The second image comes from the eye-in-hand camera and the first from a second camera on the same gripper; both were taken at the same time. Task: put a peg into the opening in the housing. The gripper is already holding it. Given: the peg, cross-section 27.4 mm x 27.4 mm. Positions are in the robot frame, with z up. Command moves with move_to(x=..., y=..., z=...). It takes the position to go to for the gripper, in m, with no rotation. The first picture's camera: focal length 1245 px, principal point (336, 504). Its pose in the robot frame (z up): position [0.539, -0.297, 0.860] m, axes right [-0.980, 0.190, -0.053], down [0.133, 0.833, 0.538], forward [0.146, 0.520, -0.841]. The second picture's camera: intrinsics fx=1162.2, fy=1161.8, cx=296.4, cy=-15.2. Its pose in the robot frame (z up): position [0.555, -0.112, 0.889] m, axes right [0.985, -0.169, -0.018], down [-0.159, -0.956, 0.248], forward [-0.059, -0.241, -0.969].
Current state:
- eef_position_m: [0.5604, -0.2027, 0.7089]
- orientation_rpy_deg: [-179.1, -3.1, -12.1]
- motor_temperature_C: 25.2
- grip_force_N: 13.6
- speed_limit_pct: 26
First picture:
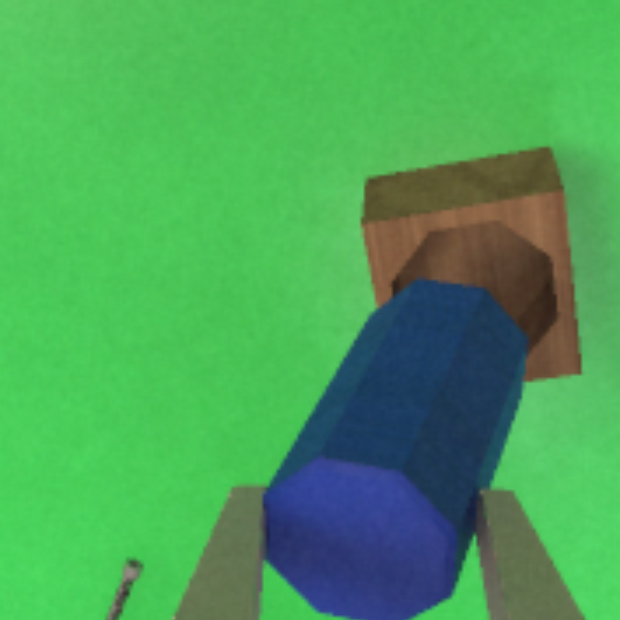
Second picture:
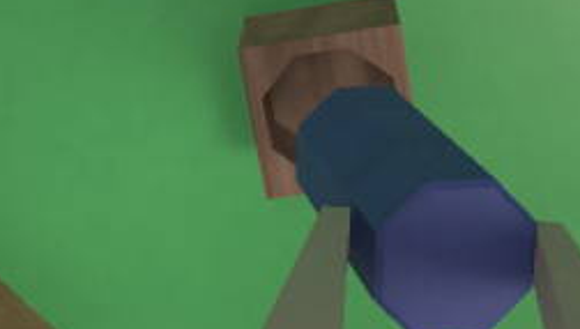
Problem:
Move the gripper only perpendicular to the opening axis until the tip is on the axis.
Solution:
move_to(x=0.5549, y=-0.2021, z=0.7089)

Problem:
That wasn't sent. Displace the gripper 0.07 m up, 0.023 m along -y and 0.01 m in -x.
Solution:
move_to(x=0.5504, y=-0.2257, z=0.7789)
